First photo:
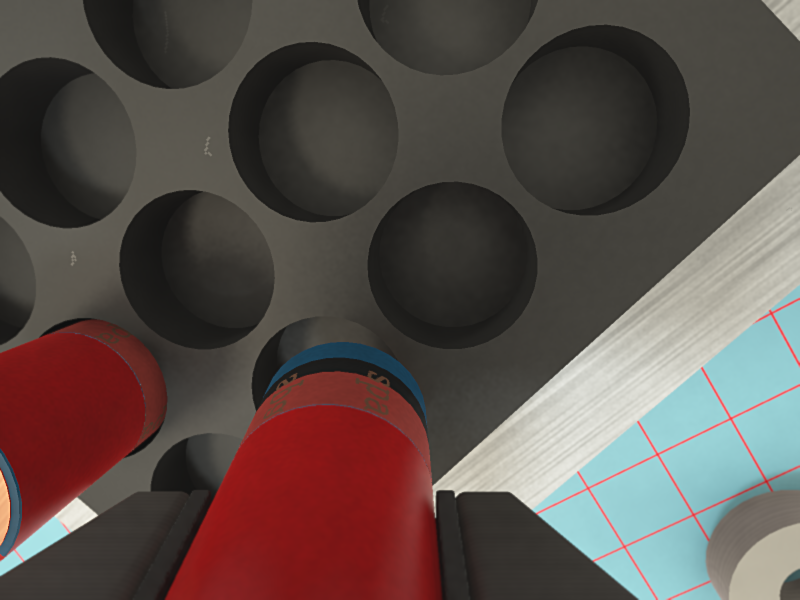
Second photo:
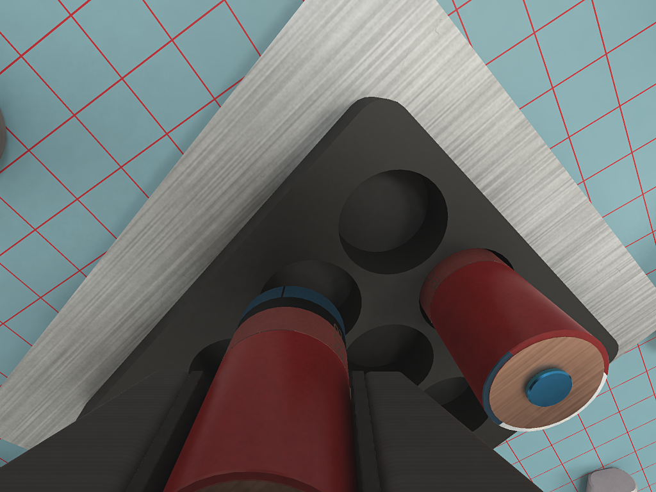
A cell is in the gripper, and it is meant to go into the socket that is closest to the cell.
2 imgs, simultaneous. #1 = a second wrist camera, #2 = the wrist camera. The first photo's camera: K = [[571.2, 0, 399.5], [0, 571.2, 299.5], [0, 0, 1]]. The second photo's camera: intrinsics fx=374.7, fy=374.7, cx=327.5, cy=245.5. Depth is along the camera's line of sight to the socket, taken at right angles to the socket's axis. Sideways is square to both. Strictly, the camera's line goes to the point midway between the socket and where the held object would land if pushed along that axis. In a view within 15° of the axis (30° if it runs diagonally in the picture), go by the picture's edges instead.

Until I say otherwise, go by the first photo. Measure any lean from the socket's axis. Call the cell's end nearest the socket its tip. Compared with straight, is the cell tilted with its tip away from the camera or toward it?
It's tilted with its tip toward the camera.
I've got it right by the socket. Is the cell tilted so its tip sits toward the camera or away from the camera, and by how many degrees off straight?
Tip toward the camera, 2°
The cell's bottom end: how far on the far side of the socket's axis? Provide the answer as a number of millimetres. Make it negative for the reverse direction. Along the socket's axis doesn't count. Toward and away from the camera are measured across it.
-3
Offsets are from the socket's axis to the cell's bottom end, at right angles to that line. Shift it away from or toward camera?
Away
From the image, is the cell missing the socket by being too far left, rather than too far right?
No
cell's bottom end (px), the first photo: (344, 416)
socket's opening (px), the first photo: (328, 392)
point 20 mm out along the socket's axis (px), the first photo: (297, 443)
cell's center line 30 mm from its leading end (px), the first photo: (319, 552)
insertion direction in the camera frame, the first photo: [0.10, -0.21, 0.97]
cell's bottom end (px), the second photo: (292, 333)
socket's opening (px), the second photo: (310, 306)
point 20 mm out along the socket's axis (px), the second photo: (315, 355)
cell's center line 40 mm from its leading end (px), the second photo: (267, 479)
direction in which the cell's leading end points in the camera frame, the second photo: [0.00, -0.31, 0.95]
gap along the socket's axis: 11 mm
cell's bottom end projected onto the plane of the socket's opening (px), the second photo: (291, 309)
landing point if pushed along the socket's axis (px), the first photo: (356, 391)
